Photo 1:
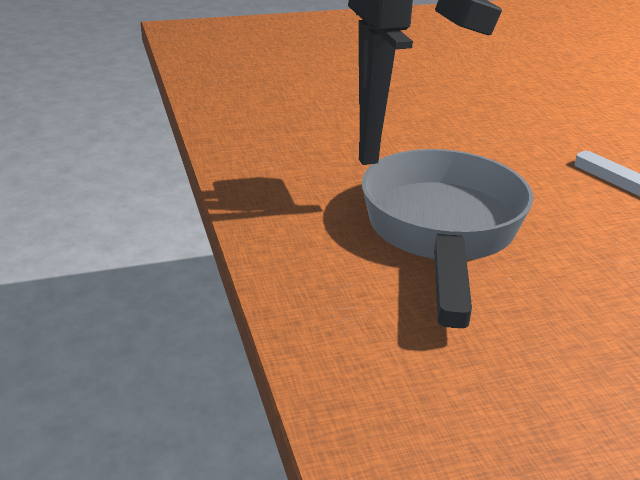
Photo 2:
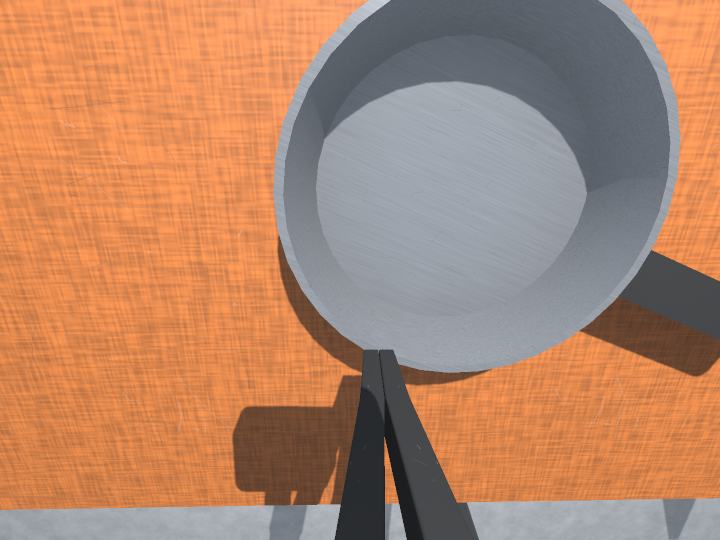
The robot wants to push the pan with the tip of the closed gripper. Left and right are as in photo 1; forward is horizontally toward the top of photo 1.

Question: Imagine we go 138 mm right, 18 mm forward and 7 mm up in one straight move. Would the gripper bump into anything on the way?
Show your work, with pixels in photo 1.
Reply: Path of the gripper's tip: [368, 161] to [523, 148]
Height above the table: 47 mm to 55 mm
Nothing is in the way.
Answer: No.
